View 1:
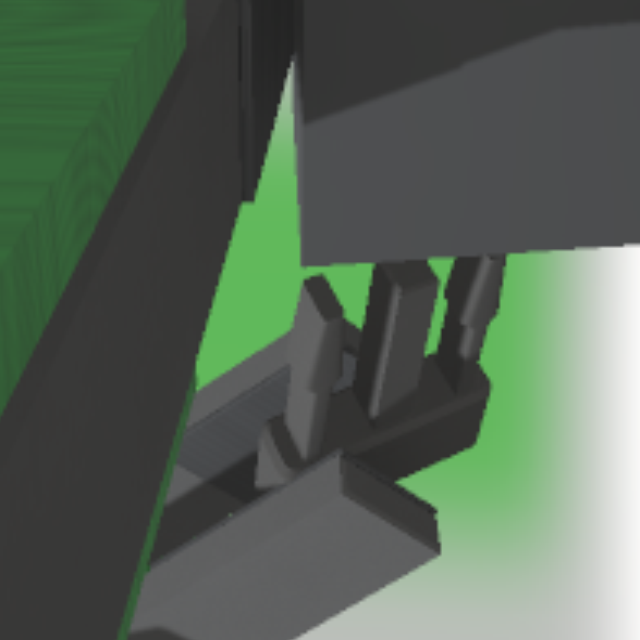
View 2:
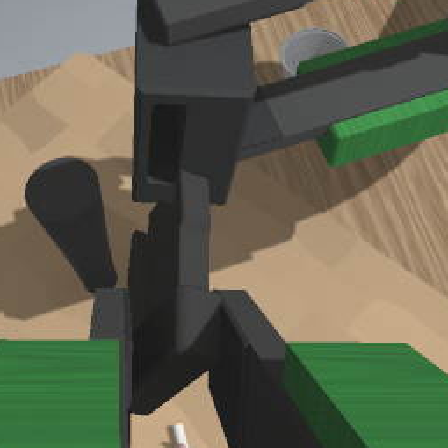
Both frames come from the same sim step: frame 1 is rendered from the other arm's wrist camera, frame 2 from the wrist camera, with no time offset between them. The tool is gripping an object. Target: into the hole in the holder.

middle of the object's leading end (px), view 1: (408, 266)
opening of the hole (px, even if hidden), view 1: (462, 136)
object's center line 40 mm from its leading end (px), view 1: (372, 445)
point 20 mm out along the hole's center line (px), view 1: (450, 251)
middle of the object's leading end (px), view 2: (167, 209)
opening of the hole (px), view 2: (165, 147)
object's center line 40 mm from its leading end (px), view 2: (163, 368)
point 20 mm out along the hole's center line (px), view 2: (166, 214)
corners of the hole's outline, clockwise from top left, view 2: (152, 103), (188, 105), (176, 185), (146, 184)
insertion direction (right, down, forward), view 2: [0.00, -0.90, 0.45]
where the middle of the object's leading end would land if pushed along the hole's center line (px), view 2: (167, 133)
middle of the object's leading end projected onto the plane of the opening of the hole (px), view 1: (417, 139)
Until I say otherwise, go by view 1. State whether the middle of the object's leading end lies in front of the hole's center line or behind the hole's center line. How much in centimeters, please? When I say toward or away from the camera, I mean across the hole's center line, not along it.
in front, 0.1 cm
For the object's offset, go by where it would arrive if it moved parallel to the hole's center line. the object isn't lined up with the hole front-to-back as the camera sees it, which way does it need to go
back, away from the camera
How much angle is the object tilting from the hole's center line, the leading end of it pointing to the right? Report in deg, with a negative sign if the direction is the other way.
5
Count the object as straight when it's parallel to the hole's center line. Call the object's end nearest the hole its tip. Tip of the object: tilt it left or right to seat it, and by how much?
Left by 5°
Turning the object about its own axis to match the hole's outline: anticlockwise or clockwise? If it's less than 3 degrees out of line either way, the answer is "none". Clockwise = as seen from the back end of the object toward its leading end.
anticlockwise
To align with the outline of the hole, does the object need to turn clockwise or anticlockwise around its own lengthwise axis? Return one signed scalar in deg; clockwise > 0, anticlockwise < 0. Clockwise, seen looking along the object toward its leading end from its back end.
-22
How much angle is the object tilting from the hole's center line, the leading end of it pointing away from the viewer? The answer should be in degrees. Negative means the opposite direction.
-1
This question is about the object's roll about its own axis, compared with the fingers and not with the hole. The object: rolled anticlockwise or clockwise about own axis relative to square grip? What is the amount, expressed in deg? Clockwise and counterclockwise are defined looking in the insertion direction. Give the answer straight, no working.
clockwise, 22 degrees
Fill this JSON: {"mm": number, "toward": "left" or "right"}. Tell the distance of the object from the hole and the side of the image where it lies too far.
{"mm": 5, "toward": "left"}
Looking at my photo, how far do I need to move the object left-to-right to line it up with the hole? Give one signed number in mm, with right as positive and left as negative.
+5 mm
